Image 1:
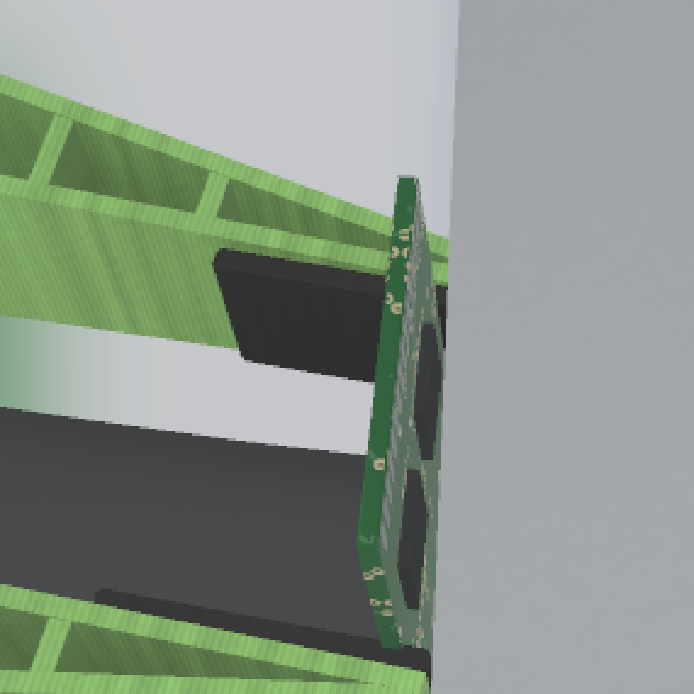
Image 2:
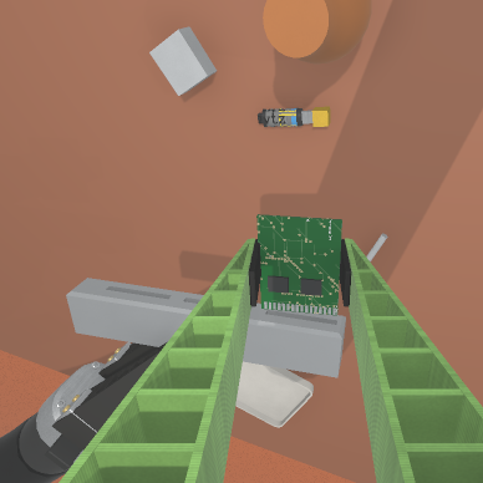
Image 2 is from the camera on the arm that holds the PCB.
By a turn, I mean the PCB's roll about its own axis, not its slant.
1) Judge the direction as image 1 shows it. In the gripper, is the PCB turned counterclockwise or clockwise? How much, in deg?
9.0° counterclockwise
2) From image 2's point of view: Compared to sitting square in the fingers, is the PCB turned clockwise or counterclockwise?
Clockwise
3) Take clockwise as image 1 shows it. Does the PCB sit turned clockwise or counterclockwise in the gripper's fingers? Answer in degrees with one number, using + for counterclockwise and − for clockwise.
+9.0
